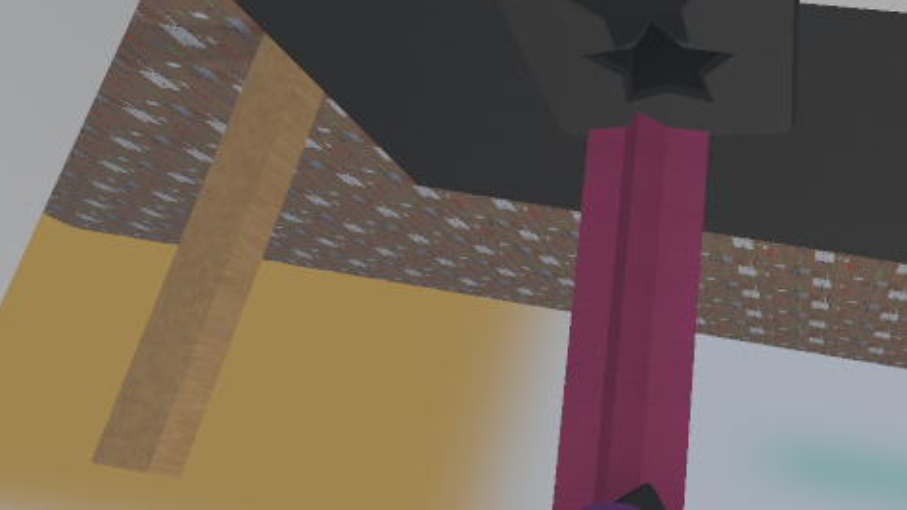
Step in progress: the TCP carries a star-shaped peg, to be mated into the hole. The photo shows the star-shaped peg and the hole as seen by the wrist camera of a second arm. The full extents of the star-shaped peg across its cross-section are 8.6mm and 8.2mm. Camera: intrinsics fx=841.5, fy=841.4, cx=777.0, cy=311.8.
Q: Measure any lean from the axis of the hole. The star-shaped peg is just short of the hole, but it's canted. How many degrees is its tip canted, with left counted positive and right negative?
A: -2°

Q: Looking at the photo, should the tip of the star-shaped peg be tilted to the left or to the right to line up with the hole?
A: To the left.

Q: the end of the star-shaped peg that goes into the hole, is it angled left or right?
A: right

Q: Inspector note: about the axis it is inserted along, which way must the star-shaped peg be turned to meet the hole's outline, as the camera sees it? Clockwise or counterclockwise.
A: clockwise

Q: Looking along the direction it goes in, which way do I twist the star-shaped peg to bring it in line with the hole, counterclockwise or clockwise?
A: Twist it 3° clockwise.

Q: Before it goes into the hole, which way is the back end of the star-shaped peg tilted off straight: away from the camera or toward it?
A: The back end is tilted 6° away from the camera.
